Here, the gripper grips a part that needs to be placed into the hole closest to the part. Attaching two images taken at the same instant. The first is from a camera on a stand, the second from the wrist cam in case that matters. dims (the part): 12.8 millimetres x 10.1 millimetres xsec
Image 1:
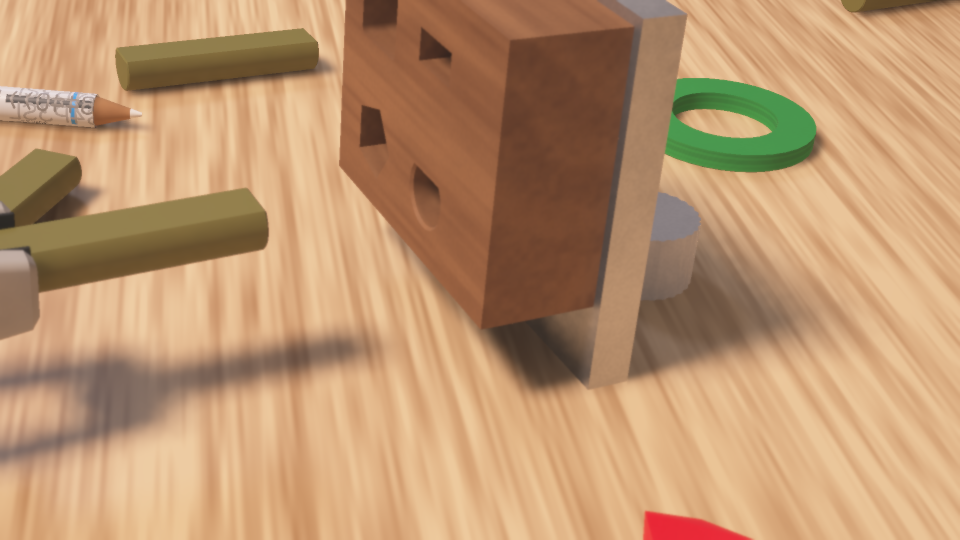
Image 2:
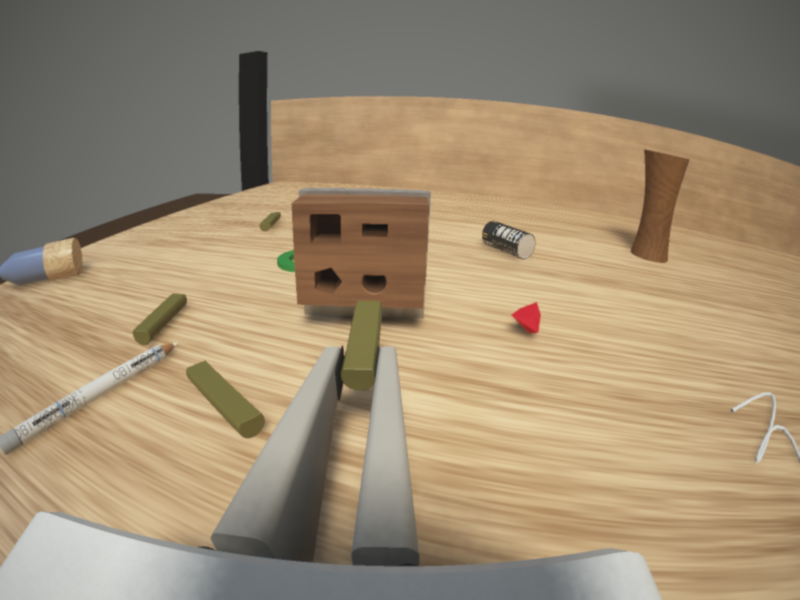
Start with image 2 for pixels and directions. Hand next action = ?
Roll the part 2 deg clockwise, as seen from its tail end. Move the part 1 mm away from the camera. Then push it straight in.
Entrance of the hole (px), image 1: (424, 194)
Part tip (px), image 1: (258, 216)
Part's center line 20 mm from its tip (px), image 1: (153, 235)
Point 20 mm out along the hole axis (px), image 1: (330, 209)
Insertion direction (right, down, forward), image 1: [0.89, -0.16, 0.42]
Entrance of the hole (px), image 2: (374, 282)
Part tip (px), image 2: (369, 307)
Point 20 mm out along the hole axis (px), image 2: (371, 297)
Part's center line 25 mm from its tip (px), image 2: (364, 334)
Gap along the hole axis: 35 mm
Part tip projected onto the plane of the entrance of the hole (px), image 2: (373, 280)
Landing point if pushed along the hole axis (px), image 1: (424, 190)
